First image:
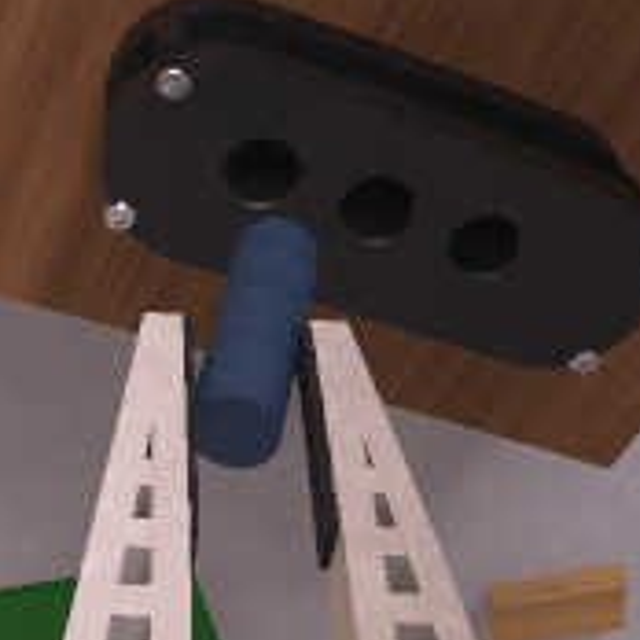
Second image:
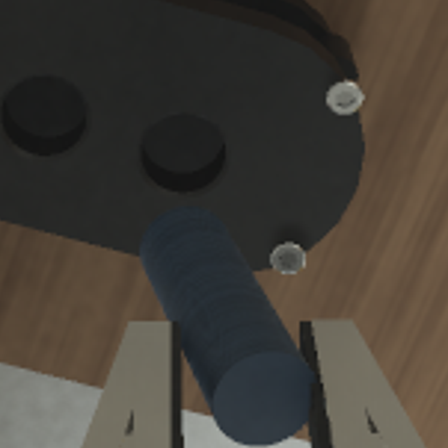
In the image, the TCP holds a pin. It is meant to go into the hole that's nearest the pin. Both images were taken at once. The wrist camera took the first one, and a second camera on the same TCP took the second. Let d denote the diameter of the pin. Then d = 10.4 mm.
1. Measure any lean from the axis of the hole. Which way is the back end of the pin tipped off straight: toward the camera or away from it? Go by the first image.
The back end is tipped toward the camera.
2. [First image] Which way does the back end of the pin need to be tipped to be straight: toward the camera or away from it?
The back end needs to be tipped away from the camera.
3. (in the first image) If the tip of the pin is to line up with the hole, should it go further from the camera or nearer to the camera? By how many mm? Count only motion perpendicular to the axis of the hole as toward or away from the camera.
further, 2.3 mm
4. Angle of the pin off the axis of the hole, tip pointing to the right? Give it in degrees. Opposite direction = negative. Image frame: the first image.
12
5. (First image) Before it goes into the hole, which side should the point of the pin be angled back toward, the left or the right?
It should be angled back toward the left.
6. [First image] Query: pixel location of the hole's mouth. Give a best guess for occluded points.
(262, 173)
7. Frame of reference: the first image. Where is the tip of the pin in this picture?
(277, 252)
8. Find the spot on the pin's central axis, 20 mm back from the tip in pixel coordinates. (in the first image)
(253, 350)
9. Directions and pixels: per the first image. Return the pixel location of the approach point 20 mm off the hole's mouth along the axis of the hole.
(274, 258)
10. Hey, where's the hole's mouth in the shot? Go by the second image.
(183, 155)
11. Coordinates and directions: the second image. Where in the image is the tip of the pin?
(184, 247)
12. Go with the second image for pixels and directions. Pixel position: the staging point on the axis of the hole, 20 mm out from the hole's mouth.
(184, 221)
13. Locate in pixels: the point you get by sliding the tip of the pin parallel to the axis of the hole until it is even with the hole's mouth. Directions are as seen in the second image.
(182, 173)
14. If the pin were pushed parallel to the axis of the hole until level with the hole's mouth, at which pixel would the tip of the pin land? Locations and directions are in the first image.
(264, 159)
